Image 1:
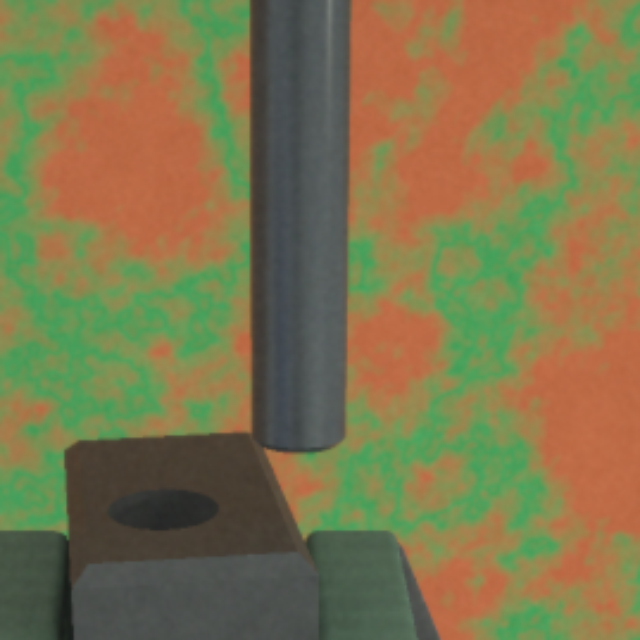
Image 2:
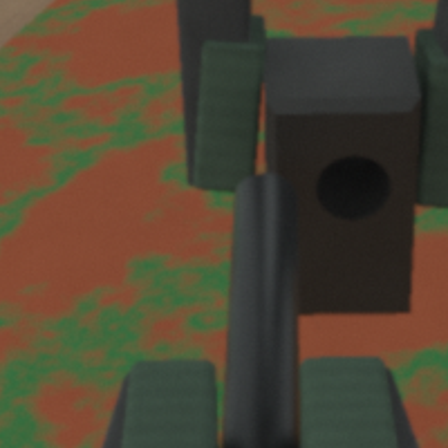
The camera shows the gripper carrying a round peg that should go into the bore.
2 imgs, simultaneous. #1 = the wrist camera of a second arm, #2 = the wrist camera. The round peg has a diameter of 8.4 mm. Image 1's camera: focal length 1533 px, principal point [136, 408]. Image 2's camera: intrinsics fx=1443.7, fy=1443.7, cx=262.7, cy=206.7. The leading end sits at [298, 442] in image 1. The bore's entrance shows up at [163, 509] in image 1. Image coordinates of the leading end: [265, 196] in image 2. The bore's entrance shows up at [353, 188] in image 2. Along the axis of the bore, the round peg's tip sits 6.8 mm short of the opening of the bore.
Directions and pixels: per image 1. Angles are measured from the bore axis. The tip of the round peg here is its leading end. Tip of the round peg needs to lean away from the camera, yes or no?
Yes
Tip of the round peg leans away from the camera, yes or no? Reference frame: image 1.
No
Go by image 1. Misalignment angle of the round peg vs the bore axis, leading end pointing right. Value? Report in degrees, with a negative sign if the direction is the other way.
-1
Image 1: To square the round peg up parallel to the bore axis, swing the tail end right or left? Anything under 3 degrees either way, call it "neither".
neither
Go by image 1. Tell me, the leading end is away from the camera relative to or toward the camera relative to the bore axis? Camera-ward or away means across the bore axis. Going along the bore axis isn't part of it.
toward
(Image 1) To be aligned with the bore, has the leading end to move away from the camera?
yes
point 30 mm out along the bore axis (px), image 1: [152, 180]
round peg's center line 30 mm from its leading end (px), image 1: [299, 95]
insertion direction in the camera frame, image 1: [0.04, 0.95, 0.30]
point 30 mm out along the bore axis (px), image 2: [367, 319]
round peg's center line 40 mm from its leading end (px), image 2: [261, 405]
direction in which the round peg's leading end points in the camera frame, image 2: [0.01, -0.57, 0.82]
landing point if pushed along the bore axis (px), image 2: [265, 170]
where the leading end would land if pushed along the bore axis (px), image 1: [298, 513]
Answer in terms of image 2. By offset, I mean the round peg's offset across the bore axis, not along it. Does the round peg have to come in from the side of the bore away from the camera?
No
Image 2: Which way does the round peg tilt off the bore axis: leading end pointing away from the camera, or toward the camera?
toward
